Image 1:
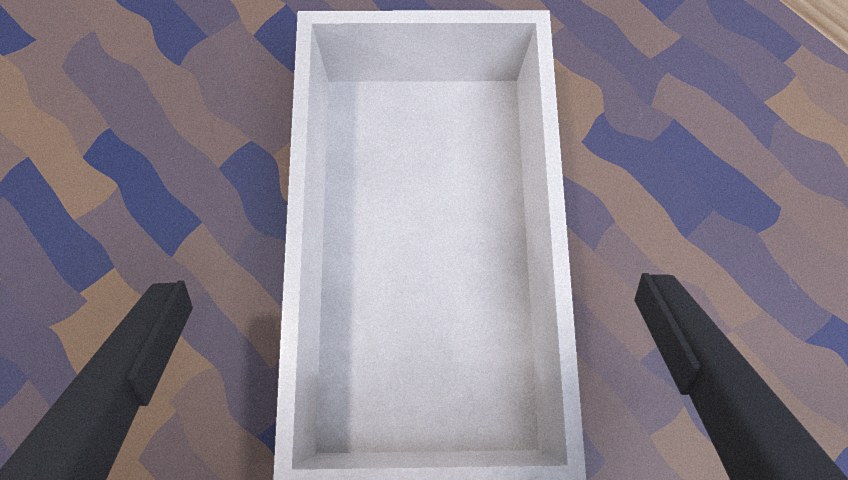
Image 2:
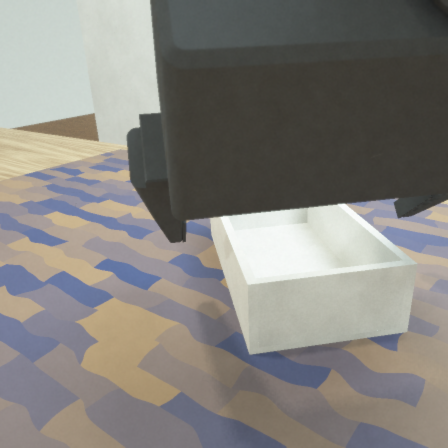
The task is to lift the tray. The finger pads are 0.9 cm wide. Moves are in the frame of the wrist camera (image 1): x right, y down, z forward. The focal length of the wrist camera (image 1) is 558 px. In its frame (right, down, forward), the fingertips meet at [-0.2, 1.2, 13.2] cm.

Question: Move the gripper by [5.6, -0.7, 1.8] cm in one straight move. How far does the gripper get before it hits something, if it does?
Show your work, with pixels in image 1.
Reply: Path of the gripper's tip: [414, 289] to [622, 259]
Height above the table: 3.9 cm to 2.3 cm
After 2.2 cm, a finger hits the tray at [282, 310].
Answer: About 2.2 cm

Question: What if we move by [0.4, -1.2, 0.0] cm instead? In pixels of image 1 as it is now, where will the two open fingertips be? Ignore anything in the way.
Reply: [206, 241] and [654, 234]

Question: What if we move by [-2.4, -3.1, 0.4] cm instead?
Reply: [97, 163] and [535, 158]
